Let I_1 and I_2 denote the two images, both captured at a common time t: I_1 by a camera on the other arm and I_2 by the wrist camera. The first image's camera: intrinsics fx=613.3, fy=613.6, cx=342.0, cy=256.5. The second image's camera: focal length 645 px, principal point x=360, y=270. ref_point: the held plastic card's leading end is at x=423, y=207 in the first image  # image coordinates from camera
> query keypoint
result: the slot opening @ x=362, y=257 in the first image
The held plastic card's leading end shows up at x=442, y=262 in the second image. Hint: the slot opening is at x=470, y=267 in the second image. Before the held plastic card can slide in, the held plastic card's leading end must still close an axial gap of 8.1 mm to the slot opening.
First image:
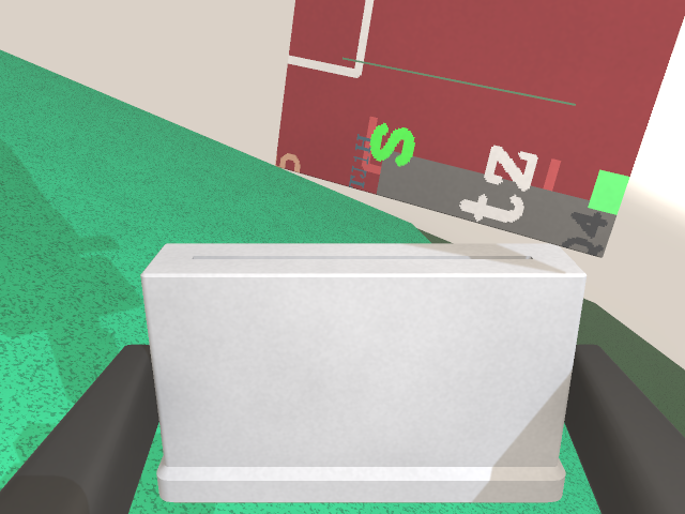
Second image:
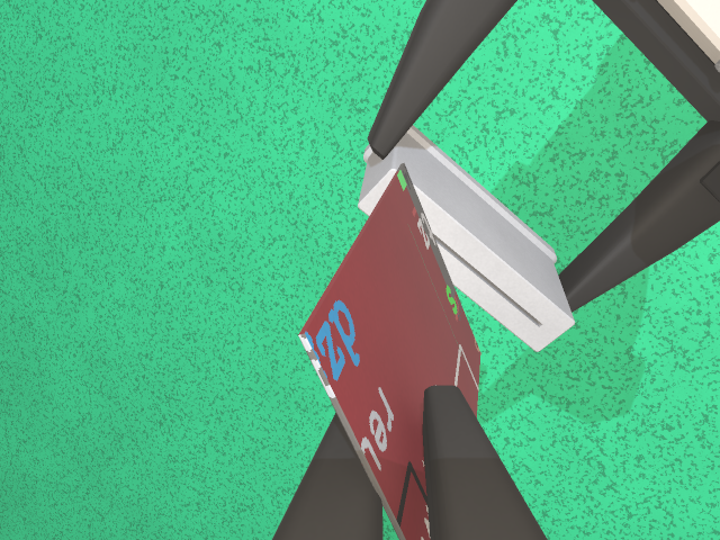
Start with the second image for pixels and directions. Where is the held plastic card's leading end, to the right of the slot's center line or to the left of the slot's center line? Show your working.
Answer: Tip at x=442, y=262, slot at x=470, y=267
Gap along the axis ≈ 8.1 mm
Pushed straight in, it lands at x=442, y=247
Its miss has a component of 26.4 px left
Scale that way ≈ 3.85 px/mm
Offset = 26.4 / 3.85 = 6.9 mm
Answer: Left
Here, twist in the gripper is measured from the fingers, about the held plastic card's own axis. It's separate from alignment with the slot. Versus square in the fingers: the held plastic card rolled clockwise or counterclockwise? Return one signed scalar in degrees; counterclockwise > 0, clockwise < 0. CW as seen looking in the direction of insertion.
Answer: 23
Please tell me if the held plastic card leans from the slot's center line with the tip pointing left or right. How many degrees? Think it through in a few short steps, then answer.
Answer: Tip at x=442, y=262
50 mm back along its center line: x=419, y=366
If it were straight, that would be at x=449, y=393
The difference has a component of 27.0 px left
At about 5.52 px/mm, that's 27.0 / 5.52 = 4.9 mm
Its back end leans asin(4.9 / 50) = 6° that way, so its tip points right
Answer: Right, 6°
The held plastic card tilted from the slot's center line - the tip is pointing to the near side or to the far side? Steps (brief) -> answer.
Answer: Tip at x=442, y=262
50 mm back along its center line: x=419, y=366
If it were straight, that would be at x=449, y=393
The difference has a component of 27.2 px to the near side
At about 4.34 px/mm, that's 27.2 / 4.34 = 6.3 mm
Its back end leans asin(6.3 / 50) = 7° that way, so its tip points to the far side
Answer: Far side
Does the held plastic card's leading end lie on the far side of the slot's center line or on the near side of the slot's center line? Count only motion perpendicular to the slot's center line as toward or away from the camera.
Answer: Near side
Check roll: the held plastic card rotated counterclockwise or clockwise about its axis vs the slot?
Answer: Clockwise
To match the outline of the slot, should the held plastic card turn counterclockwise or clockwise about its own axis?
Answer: Counterclockwise
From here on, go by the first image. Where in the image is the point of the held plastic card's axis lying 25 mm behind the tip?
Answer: x=459, y=40
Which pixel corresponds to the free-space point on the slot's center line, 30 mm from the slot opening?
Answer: x=364, y=61
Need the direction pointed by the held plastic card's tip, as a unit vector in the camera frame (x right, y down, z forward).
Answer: [-0.16, 0.92, 0.36]
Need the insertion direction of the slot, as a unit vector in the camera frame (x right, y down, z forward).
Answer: [0.00, 0.93, 0.36]
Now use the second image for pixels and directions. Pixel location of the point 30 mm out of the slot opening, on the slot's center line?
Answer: x=478, y=332
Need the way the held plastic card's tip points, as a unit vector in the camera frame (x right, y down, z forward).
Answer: [0.20, -0.39, 0.90]
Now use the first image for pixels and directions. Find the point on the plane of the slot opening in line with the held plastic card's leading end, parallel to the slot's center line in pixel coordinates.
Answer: x=421, y=255
